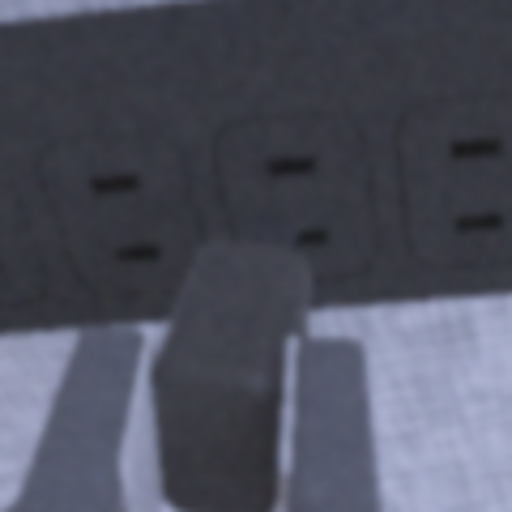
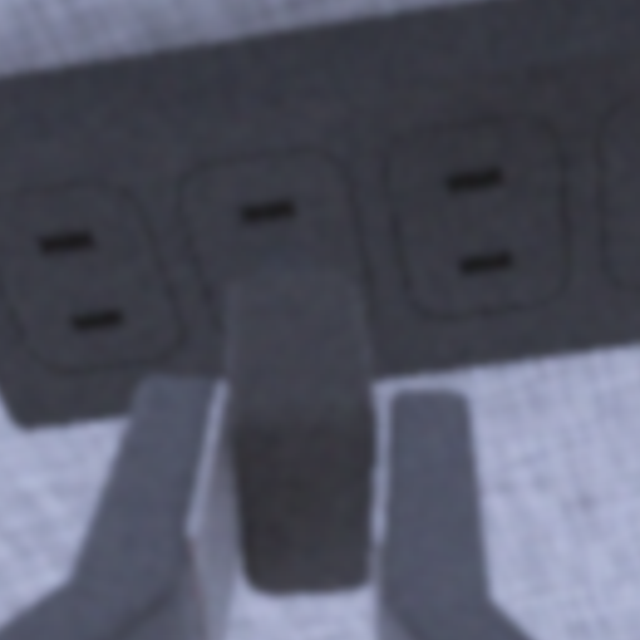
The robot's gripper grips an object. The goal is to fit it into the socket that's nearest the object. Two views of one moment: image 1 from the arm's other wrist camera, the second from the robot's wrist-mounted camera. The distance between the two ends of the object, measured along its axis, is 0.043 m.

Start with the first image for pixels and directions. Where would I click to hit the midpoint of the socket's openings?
(297, 203)

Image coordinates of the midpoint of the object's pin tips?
(278, 255)

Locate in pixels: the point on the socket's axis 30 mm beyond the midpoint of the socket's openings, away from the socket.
(279, 320)

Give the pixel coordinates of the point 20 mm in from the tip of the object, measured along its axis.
(251, 337)

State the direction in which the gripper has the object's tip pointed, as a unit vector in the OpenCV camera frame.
[0.15, -0.73, 0.67]

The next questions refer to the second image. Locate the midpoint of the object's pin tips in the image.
(288, 291)

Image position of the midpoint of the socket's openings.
(279, 253)

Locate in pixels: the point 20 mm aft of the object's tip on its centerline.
(297, 383)

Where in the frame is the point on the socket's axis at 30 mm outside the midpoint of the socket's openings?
(268, 386)

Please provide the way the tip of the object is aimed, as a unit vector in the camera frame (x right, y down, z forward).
[-0.14, -0.71, 0.69]

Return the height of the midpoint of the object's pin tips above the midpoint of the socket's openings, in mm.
12.0

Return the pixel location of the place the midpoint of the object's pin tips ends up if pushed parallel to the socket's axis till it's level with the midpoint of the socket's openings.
(292, 242)

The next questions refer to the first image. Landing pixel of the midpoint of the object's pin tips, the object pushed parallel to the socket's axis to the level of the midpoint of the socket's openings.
(286, 212)

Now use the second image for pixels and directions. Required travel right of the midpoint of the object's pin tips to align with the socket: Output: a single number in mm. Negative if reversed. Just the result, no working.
-1.6

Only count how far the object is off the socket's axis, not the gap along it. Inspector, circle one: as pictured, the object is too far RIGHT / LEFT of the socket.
Right

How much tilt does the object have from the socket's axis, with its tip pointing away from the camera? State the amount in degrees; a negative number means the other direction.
1

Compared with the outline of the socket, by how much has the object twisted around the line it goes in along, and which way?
Clockwise, 11°.

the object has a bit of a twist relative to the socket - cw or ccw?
cw

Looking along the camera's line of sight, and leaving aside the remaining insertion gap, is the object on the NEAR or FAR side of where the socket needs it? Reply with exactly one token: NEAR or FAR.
NEAR

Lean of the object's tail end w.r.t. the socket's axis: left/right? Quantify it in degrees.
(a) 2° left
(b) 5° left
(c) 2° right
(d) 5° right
d

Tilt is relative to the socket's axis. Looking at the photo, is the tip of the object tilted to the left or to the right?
To the left.

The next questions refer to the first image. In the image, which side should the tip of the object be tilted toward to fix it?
Left

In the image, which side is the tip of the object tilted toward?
Right
